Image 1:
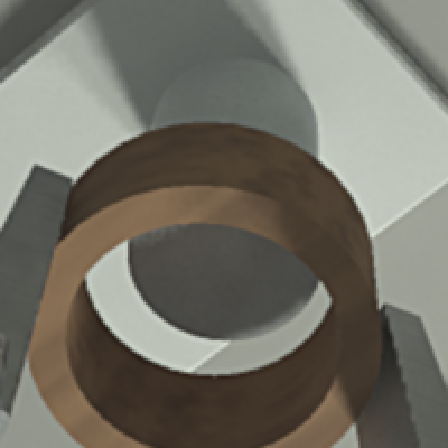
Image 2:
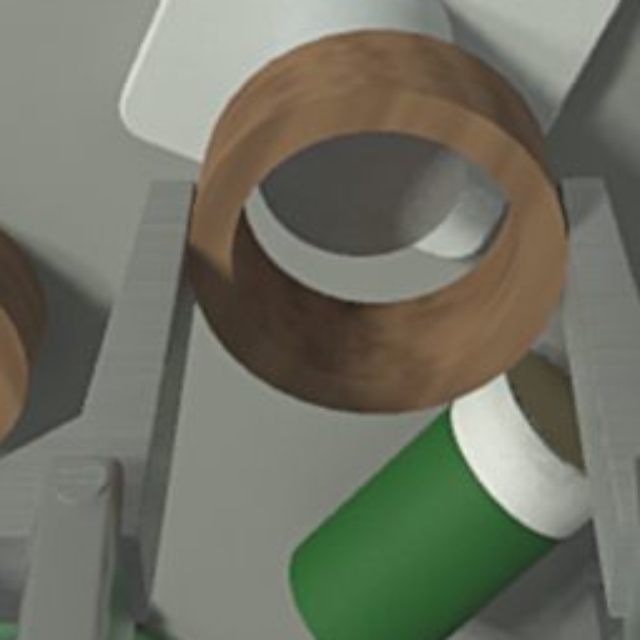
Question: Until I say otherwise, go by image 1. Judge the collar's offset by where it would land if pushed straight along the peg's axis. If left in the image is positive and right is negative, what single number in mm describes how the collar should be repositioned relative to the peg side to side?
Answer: -1.7 mm
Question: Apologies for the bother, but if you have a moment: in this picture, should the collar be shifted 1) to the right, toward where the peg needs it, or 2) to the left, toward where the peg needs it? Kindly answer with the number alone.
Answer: 1
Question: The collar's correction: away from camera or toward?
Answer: Away from the camera.
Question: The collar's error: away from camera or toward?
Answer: Toward the camera.
